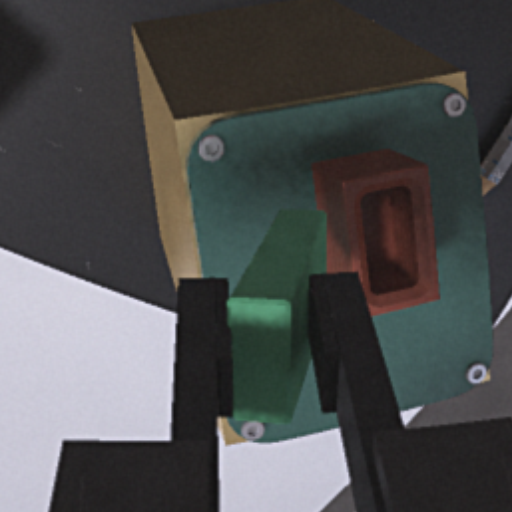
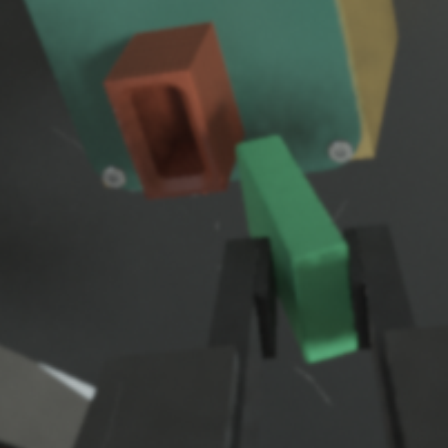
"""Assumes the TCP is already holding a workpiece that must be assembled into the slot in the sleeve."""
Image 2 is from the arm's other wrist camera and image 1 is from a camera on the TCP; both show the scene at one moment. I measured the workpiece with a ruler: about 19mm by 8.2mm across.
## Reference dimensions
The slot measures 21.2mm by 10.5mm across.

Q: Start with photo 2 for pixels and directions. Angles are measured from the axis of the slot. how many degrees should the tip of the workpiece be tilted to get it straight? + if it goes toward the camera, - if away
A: +15°

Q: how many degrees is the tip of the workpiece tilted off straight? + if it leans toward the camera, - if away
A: -15°

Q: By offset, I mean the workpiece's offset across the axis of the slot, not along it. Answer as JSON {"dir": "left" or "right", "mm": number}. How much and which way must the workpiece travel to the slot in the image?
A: {"dir": "left", "mm": 20}

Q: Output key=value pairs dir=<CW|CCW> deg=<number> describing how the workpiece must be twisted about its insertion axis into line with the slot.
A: dir=CCW deg=6

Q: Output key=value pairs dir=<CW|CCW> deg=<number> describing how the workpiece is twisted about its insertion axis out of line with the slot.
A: dir=CW deg=6

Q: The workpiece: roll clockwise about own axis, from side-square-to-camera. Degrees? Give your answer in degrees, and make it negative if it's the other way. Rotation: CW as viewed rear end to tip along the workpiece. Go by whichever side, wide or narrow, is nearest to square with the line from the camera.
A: 16

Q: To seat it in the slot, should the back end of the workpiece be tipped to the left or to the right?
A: left

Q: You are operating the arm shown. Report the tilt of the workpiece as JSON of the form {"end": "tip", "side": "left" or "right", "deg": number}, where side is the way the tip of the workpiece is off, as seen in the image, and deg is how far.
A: {"end": "tip", "side": "left", "deg": 19}
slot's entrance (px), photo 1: [394, 243]
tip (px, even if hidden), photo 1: [303, 260]
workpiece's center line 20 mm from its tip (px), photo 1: [283, 308]
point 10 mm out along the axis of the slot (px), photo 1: [413, 257]
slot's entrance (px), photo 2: [166, 139]
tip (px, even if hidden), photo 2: [263, 184]
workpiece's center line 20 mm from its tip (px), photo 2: [293, 241]
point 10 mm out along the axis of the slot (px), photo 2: [152, 168]
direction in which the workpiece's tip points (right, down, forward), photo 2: [-0.27, -0.37, 0.89]
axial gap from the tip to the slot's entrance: 12 mm
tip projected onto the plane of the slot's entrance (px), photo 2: [273, 147]
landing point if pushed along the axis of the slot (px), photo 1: [286, 242]

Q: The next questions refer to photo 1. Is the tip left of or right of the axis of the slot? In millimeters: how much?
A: 21 mm left
